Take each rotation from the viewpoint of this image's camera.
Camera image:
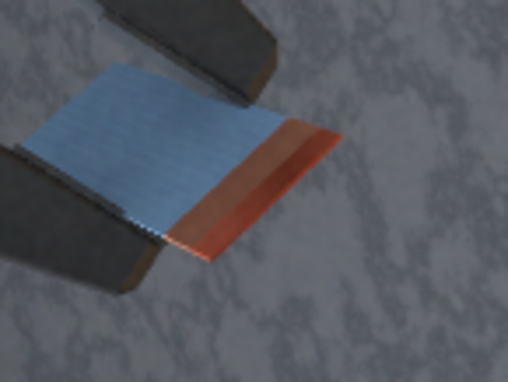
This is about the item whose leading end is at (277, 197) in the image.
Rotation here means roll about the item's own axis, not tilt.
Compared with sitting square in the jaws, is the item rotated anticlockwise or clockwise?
Clockwise
